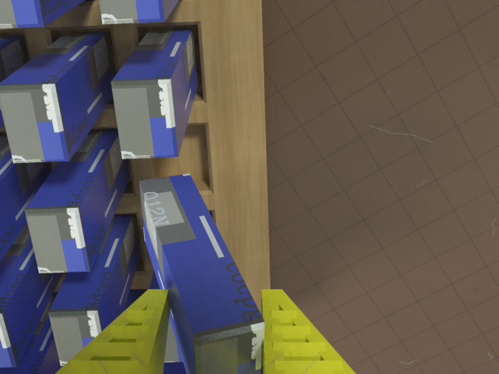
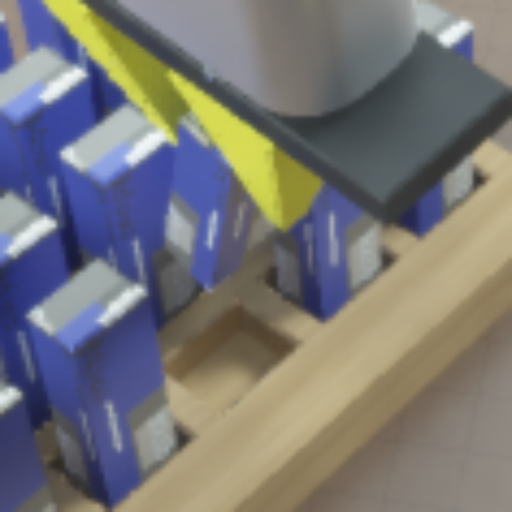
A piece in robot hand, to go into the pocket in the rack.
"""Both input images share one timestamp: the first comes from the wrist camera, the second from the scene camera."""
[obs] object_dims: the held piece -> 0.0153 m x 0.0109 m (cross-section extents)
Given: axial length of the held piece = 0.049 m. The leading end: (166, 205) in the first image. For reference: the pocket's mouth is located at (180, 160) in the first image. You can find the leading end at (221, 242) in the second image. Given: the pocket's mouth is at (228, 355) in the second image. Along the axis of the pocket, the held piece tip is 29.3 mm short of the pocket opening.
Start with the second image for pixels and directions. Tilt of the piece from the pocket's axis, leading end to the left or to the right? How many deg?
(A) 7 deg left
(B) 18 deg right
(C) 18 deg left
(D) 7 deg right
A

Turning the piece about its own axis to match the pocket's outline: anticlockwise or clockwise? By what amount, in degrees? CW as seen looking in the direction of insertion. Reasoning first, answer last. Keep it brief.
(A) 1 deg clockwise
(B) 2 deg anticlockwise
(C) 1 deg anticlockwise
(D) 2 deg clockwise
Across its leading end, its midline runs from (201, 222) to (241, 262)
Matched to the pocket, that would run from (201, 223) to (242, 262)
So it's rolled about 2° clockwise
Answer: B

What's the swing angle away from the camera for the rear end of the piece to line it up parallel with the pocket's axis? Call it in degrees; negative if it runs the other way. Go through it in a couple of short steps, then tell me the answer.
If it were straight, the piece would be seen about 40° from end-on
It's seen about 23° from end-on
Its rear end leans 40 - 23 = 17° nearer to the camera, so its leading end points further from the camera
Answer: 17

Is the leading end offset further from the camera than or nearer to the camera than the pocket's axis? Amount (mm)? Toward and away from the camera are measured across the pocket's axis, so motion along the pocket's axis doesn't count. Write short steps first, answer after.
The second image: leading end at (221, 242), pocket at (228, 355)
The first image: leading end at (166, 205), pocket at (180, 160)
Let g be the gap along the axis, d the offset away from the second image's camera, and s the offset to the right in the second image
s ≈ 1.6 mm
In the second image it looks 18.3 mm out along the axis: 0.6 g + 0.8 d = 18.3
In the first image it looks -0.5 mm across the axis (right is positive): -0.94 d + 0.34 s = -0.5
Solving: g = 29.0 mm, d = 1.1 mm
Answer: 1.1 mm further
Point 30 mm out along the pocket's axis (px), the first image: (166, 215)
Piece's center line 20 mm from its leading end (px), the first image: (187, 259)
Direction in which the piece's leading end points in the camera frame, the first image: [-0.32, -0.49, 0.81]
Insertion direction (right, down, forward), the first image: [0.00, -0.44, 0.90]
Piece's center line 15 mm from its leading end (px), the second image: (228, 206)
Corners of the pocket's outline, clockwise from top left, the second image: (159, 366), (237, 300), (297, 343), (218, 412)
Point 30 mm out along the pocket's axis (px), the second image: (212, 246)
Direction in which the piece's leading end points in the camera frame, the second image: [-0.14, 0.43, 0.89]
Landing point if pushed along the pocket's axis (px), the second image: (236, 348)
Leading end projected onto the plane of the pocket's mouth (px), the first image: (180, 153)

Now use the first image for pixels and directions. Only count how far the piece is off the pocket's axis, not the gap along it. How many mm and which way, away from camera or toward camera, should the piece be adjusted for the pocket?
1.9 mm away from the camera.

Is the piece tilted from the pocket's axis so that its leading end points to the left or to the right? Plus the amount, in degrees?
19 deg left
